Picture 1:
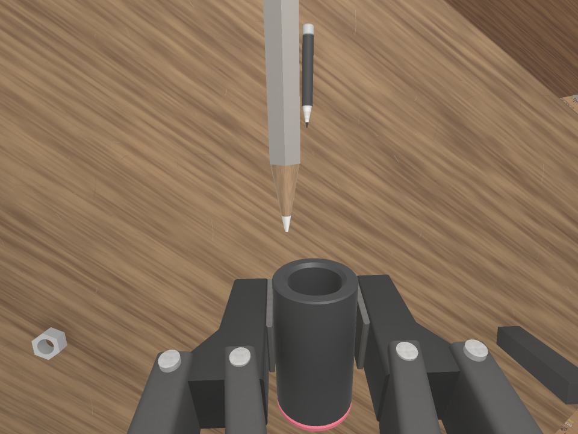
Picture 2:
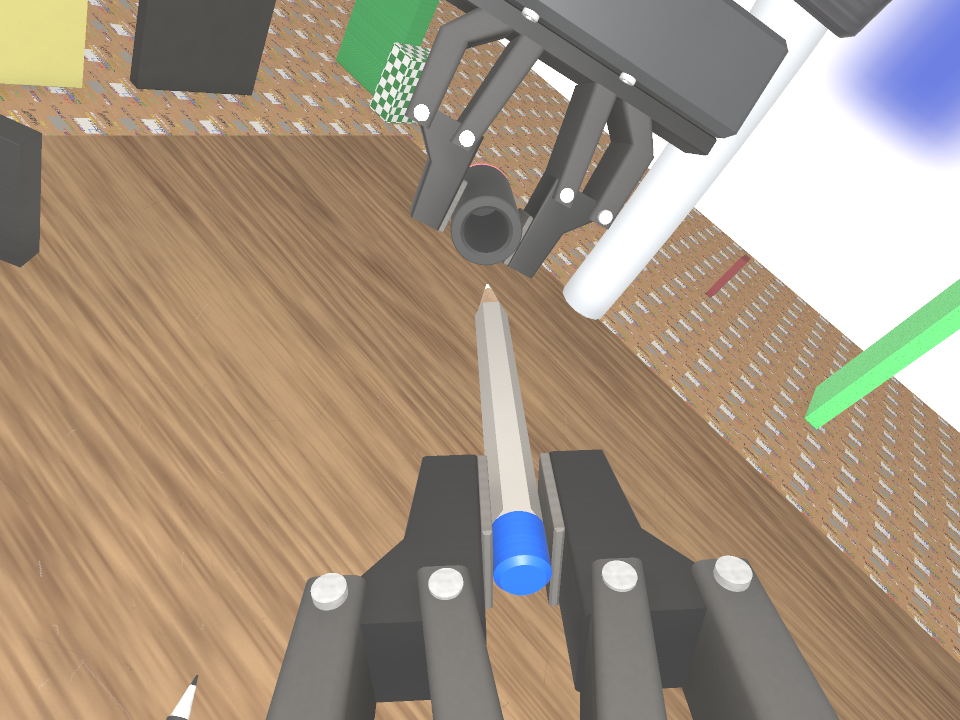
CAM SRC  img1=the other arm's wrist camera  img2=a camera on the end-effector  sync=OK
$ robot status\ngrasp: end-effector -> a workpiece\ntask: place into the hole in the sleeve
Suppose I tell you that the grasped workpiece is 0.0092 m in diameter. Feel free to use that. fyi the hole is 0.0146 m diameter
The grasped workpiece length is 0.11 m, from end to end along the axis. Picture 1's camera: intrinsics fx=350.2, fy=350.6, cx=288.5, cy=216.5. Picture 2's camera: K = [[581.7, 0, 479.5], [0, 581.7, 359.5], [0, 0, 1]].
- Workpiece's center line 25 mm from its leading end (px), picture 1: [284, 143]
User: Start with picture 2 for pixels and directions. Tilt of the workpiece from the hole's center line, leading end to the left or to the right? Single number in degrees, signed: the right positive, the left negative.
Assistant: 0
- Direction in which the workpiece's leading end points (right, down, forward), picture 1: [0.02, 0.93, 0.36]
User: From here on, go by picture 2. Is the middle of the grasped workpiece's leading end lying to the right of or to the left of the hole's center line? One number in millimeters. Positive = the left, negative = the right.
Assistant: 2.0
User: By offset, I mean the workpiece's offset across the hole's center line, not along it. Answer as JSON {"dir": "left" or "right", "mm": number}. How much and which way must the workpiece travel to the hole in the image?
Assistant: {"dir": "right", "mm": 2.0}
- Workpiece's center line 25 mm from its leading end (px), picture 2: [492, 322]
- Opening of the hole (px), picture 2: [486, 232]
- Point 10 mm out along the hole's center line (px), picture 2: [488, 243]
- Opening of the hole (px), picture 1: [314, 277]
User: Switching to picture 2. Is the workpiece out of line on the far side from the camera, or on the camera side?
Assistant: On the far side from the camera, 14.5 mm.
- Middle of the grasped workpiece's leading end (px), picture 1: [286, 231]
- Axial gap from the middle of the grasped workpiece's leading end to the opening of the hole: 7.9 mm
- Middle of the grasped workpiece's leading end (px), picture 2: [487, 285]
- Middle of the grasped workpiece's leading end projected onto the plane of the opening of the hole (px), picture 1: [287, 255]
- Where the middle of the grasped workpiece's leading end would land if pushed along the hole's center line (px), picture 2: [486, 275]
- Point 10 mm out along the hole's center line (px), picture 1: [315, 243]
